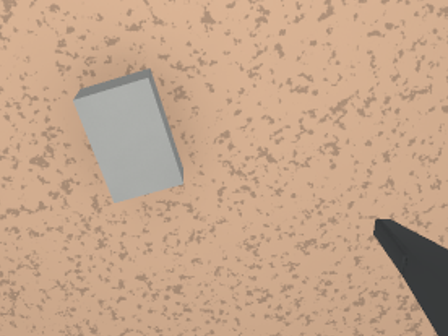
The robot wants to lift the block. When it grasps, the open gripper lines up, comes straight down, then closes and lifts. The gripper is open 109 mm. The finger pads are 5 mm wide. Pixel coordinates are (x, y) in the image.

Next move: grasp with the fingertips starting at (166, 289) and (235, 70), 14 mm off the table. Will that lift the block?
No
